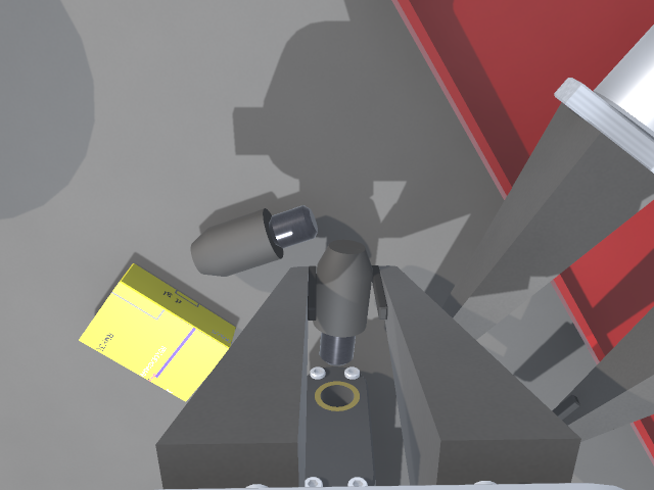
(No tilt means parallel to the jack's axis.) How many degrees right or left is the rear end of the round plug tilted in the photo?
5° right.

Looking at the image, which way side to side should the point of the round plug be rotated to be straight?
Right

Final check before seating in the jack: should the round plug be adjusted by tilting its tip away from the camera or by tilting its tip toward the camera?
It should be adjusted by tilting its tip 2° away from the camera.

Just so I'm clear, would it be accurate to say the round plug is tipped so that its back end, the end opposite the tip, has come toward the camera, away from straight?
No

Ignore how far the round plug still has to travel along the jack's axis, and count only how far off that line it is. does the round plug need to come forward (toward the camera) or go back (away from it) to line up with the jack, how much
back, 1.6 mm

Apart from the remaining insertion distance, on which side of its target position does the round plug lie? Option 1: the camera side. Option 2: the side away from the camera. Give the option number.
1

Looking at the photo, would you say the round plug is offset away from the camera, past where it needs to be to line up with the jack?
No
